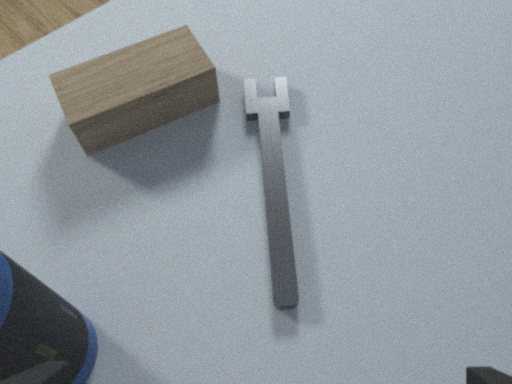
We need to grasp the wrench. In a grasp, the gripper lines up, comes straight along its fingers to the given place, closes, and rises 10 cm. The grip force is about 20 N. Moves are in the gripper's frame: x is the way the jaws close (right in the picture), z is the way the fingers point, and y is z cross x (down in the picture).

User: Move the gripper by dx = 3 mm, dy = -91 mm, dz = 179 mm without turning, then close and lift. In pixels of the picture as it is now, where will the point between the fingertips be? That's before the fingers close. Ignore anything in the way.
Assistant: (272, 128)

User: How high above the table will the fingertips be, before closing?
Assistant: 16 mm

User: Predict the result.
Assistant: The fingers miss it, and close on air.

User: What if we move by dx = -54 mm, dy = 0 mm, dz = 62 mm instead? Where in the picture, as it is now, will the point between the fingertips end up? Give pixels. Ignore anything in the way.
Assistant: (133, 311)

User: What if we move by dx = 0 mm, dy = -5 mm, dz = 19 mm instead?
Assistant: (266, 335)
